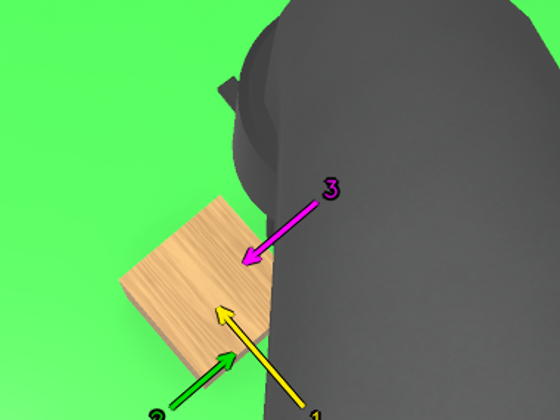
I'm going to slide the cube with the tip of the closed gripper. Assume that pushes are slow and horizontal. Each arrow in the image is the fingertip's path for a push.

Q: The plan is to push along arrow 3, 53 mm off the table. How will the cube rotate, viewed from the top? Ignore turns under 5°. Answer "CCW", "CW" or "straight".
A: straight
